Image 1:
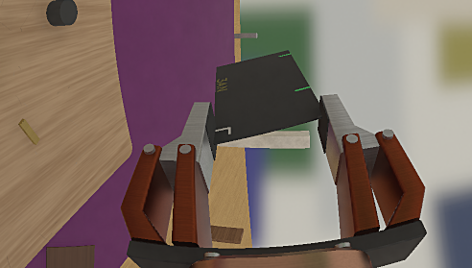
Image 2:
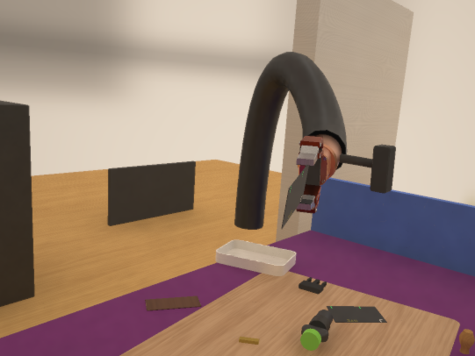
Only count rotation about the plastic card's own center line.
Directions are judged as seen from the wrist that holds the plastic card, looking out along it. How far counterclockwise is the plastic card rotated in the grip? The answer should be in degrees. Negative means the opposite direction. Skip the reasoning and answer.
9

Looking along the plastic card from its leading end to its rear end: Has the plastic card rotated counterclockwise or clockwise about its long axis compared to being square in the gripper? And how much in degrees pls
clockwise, 9°

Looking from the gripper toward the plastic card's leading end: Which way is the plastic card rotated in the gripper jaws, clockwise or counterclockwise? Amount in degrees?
counterclockwise, 9°

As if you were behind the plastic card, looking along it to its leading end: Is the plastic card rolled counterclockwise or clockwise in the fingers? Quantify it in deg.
counterclockwise, 9°
